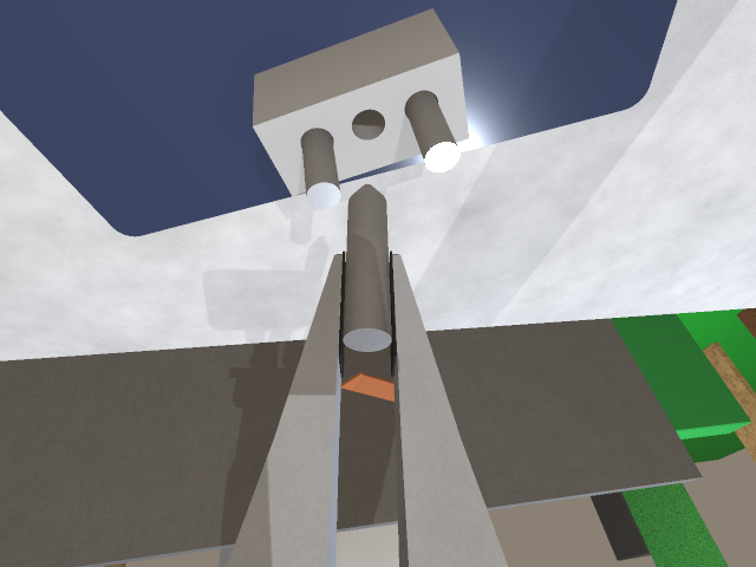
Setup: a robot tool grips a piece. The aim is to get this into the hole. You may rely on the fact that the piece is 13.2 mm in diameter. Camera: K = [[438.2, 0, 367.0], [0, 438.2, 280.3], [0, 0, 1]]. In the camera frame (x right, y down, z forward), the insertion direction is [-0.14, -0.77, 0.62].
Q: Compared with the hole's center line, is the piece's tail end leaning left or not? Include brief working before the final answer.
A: Tip at (367, 188)
50 mm back along its center line: (367, 307)
If it were straight, that would be at (392, 302)
The difference has a component of 25.6 px left
At about 3.52 px/mm, that's 25.6 / 3.52 = 7.3 mm
Its tail end leans asin(7.3 / 50) = 8° that way, so its tip points right
So: yes

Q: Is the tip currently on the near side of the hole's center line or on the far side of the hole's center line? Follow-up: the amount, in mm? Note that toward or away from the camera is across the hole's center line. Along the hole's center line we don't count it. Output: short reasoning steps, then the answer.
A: Tip at (367, 188), hole at (368, 125)
Gap along the axis ≈ 44.7 mm
Pushed straight in, it lands at (352, 119)
Its miss has a component of 10.2 px to the near side
Scale that way ≈ 2.14 px/mm
Offset = 10.2 / 2.14 = 4.8 mm
So: near side, 4.8 mm

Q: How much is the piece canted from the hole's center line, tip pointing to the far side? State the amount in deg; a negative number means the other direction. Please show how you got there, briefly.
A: If it were straight, the piece would be seen about 40° from end-on
It's seen about 41° from end-on
Its tail end leans 41 - 40 = 1° to the far side, so its tip points to the near side
So: -1
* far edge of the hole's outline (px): (371, 139)
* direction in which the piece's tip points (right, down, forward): [0.00, -0.80, 0.60]
